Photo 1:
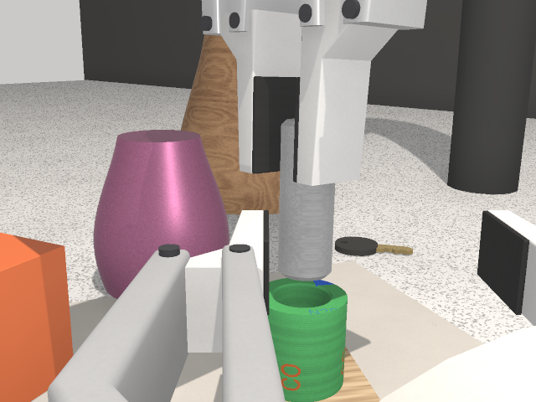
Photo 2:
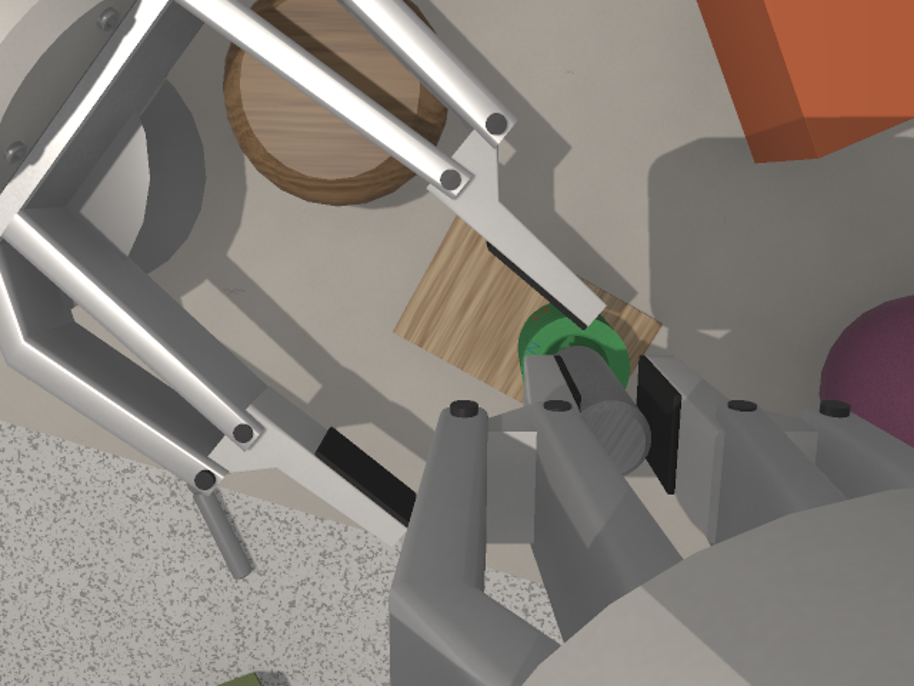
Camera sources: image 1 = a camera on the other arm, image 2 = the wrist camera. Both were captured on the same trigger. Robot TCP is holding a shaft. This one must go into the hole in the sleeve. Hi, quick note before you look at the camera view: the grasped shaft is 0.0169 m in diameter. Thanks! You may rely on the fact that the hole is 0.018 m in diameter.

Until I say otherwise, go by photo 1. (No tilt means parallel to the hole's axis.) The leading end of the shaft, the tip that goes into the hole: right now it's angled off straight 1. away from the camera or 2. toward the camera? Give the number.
2
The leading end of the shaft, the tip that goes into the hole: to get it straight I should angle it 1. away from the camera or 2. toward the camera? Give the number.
1
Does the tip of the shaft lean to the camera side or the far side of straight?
It leans to the camera side, by 4°.
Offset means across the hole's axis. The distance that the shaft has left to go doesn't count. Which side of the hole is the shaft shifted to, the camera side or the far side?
The camera side, 0.6 mm.
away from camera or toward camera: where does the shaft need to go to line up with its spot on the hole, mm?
away from camera, 0.6 mm
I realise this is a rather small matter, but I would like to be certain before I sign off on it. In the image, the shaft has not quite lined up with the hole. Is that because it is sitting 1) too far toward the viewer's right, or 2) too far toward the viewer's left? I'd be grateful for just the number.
1
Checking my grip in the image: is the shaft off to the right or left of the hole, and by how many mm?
Right, 0.6 mm
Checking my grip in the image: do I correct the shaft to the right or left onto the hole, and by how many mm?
Left, 0.6 mm
